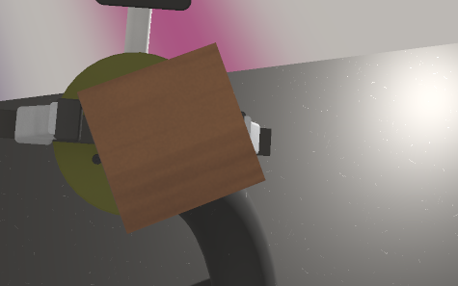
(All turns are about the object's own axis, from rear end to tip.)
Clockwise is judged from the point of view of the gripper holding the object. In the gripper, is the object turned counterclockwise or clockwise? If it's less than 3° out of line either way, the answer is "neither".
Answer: Clockwise
